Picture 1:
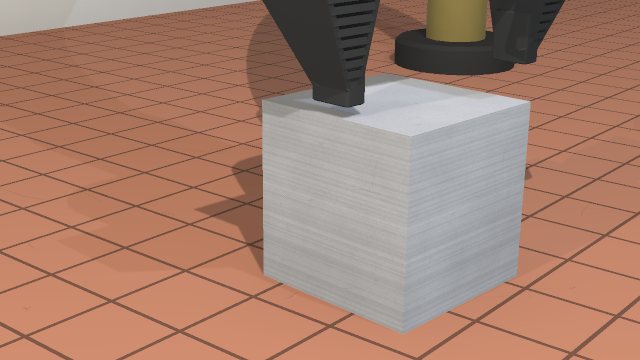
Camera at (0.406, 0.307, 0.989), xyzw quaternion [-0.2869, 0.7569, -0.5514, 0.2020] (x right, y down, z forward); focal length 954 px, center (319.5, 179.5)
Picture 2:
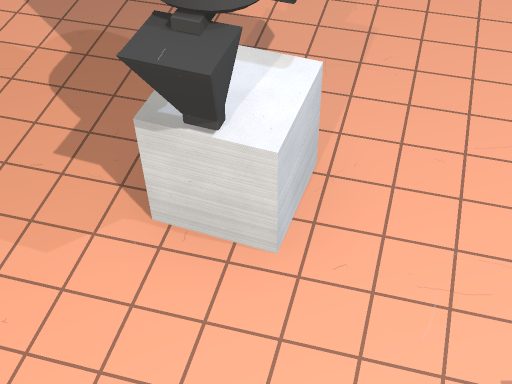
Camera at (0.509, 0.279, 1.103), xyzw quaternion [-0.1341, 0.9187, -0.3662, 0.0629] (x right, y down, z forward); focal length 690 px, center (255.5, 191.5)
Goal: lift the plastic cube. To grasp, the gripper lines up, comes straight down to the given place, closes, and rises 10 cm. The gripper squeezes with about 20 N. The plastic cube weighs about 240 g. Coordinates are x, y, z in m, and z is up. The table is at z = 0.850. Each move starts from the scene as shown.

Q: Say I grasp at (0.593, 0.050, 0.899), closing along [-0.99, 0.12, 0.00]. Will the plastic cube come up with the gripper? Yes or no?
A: Yes

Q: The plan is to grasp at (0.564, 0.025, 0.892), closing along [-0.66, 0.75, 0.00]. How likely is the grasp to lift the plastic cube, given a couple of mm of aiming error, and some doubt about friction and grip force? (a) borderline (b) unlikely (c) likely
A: b

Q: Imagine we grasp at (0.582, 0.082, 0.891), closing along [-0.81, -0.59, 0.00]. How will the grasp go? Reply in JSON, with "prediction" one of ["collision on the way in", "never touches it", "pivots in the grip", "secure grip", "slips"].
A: {"prediction": "slips"}

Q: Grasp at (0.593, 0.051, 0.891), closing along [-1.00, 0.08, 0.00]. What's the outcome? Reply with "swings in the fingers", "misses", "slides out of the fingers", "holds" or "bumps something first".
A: holds

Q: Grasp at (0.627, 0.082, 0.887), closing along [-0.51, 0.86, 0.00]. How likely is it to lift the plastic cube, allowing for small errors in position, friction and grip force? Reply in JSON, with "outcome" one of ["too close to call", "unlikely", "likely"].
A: {"outcome": "unlikely"}

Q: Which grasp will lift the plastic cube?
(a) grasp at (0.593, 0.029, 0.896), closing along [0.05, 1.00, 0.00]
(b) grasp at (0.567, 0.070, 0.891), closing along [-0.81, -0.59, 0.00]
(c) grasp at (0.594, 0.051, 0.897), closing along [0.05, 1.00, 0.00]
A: (c)

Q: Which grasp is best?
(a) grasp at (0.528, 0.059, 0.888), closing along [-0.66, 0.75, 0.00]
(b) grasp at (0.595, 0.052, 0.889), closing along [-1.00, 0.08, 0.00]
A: (b)

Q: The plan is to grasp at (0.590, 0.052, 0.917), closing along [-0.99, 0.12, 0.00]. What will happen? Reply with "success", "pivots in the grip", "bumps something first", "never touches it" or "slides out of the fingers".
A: never touches it

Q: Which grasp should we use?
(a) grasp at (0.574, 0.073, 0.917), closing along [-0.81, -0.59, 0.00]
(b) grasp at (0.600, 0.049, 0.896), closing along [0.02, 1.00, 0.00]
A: (b)
